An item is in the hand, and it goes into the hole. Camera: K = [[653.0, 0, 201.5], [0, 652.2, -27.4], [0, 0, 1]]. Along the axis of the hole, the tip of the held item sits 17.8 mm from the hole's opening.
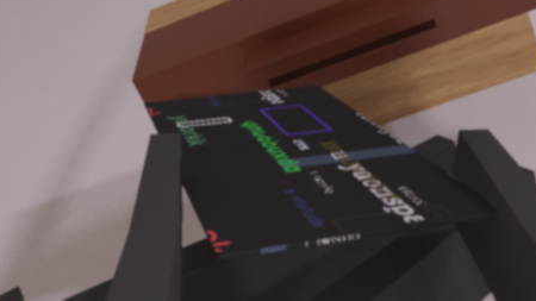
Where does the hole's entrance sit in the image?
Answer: (350, 55)
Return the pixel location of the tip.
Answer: (233, 95)
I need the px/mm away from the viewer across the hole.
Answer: 2.8
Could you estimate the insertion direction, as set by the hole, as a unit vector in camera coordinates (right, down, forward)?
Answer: [0.04, -0.35, 0.94]
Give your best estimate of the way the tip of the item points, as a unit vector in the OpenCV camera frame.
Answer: [-0.23, -0.10, 0.97]
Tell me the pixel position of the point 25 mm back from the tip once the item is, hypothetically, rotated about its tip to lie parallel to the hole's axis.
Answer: (233, 144)
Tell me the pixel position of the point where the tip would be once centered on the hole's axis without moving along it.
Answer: (360, 83)
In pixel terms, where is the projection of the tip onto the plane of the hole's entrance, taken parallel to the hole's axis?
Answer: (233, 66)
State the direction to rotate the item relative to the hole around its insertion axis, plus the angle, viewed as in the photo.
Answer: counterclockwise, 24°
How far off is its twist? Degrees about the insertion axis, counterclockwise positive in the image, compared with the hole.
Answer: -24
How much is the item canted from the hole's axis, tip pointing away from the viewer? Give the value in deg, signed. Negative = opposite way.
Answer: 11
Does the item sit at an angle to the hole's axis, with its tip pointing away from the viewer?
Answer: Yes
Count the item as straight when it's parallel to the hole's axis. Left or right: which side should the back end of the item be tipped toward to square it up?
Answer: Left
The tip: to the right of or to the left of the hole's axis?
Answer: Left
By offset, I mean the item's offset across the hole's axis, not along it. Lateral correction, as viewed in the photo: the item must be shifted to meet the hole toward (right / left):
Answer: Right
